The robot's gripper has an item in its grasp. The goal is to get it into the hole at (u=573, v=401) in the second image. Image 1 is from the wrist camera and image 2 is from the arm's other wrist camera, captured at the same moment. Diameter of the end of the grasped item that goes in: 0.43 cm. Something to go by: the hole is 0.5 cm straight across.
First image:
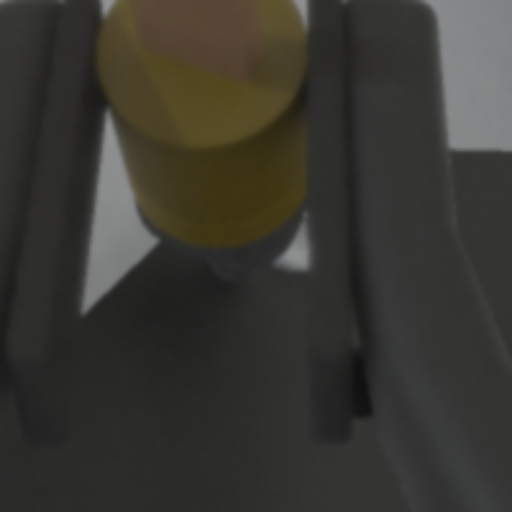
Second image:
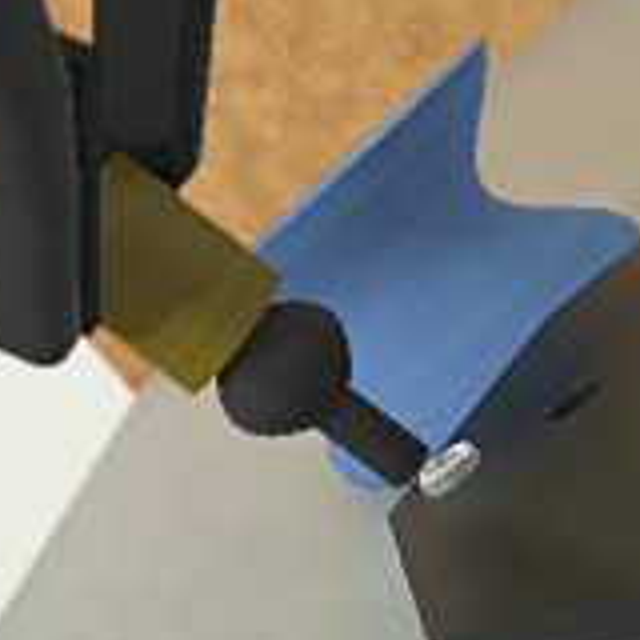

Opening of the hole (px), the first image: (359, 382)
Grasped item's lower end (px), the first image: (236, 253)
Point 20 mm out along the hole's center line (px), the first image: (422, 327)
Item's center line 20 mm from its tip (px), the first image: (219, 147)
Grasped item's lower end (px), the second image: (412, 467)
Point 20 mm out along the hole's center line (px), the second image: (415, 208)
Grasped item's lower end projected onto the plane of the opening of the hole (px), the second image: (444, 504)
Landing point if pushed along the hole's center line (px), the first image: (229, 267)
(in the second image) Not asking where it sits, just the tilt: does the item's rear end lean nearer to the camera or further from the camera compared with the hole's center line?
Nearer
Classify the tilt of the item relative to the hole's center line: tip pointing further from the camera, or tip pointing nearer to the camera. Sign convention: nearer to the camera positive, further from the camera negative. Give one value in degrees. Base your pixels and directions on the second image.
-4
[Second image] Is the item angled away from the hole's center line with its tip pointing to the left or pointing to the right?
Right
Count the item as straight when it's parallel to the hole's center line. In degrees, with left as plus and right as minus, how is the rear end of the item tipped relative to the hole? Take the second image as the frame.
+11°
